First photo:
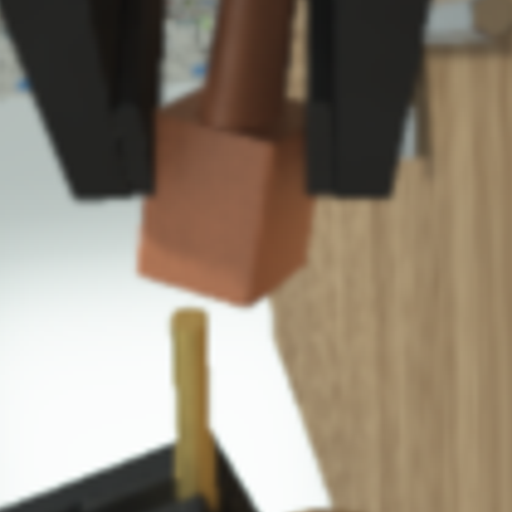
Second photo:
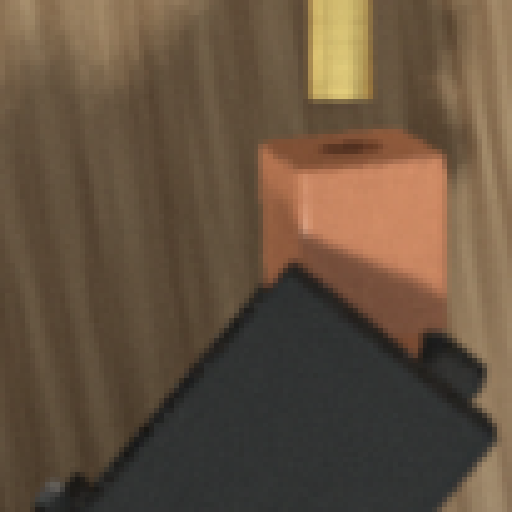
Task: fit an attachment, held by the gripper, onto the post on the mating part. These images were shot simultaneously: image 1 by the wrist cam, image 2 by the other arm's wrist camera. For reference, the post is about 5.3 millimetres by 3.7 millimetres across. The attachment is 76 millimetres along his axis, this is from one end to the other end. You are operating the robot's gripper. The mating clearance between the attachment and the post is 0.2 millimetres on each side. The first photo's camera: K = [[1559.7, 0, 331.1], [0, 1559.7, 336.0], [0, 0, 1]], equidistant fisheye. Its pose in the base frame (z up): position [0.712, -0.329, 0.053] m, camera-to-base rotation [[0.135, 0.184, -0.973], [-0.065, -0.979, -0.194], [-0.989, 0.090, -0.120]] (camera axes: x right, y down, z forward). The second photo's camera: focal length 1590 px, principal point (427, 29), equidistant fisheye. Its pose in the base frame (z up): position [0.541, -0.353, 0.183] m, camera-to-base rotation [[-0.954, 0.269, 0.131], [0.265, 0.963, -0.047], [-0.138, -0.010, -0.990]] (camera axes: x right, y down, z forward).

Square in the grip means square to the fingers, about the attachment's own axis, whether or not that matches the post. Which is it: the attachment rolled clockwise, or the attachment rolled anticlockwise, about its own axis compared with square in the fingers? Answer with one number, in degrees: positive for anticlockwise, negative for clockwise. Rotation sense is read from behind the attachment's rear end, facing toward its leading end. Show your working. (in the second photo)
Across its leading end, its midline runs from (277, 155) to (422, 140)
Square in the fingers, that would run from (274, 148) to (428, 146)
So it's rolled about 22° clockwise
Answer: -22

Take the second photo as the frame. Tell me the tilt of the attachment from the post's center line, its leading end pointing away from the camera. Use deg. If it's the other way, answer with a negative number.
-8

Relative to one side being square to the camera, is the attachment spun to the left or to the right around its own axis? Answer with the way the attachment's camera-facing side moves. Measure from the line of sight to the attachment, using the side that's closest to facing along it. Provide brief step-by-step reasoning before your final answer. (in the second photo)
Across its leading end, its midline runs from (277, 155) to (422, 140)
Square to the camera, that would run from (273, 149) to (428, 146)
So it's rolled about 19° to the right
Answer: right

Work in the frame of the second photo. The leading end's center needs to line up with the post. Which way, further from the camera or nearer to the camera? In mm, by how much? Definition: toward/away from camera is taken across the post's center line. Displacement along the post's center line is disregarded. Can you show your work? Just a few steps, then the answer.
The second photo: leading end at (351, 147), post at (340, 98)
The first photo: leading end at (222, 270), post at (188, 318)
Let g be the gap along the axis, d the offset away from the second photo's camera, and s the offset to the right in the second photo
s ≈ 0.9 mm
In the second photo it looks 4.3 mm out along the axis: 1.0 g - 0.06 d = 4.3
In the first photo it looks 3.3 mm across the axis (right is positive): 0.99 d + 0.14 s = 3.3
Solving: g = 4.5 mm, d = 3.2 mm
Answer: 3.2 mm nearer

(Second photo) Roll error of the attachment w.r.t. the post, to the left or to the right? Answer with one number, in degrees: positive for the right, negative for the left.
22
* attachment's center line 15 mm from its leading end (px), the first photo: (242, 118)
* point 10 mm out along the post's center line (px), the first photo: (184, 219)
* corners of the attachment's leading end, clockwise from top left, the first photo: (131, 277), (197, 232), (308, 265), (250, 313)
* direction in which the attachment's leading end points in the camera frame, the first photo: [-0.15, 0.89, 0.43]
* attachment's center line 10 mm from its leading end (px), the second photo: (353, 256)
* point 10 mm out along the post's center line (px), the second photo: (340, 214)
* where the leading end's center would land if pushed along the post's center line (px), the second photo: (351, 96)
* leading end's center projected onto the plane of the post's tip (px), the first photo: (223, 314)
